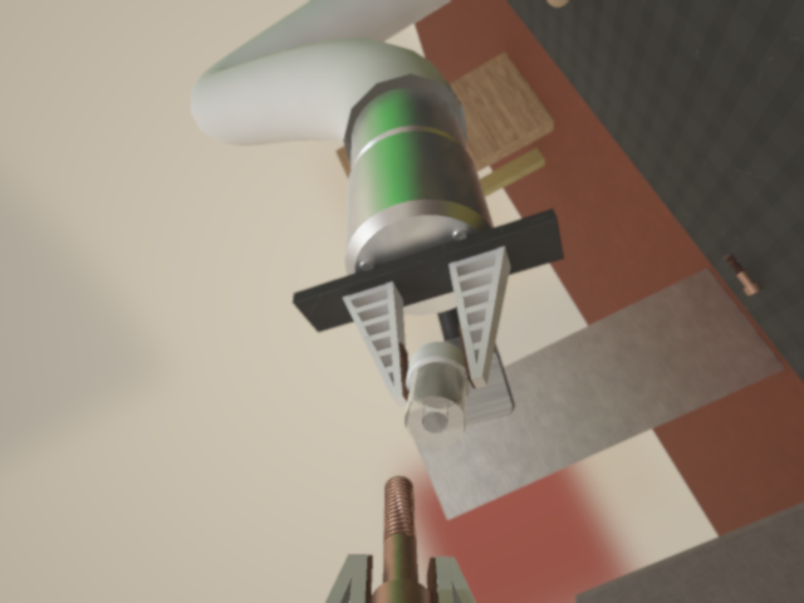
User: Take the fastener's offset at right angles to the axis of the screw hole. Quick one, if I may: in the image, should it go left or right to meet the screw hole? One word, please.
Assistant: right
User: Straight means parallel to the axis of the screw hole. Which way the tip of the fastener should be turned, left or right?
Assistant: It should be turned to the right.
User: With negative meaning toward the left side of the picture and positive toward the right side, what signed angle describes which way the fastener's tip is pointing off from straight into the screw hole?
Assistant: -8°
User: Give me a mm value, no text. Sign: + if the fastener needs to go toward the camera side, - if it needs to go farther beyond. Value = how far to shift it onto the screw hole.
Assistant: -2
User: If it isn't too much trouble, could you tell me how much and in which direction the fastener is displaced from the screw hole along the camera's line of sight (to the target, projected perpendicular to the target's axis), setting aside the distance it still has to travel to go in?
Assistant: 2 mm toward the camera
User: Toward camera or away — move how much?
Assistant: 2 mm away from the camera.
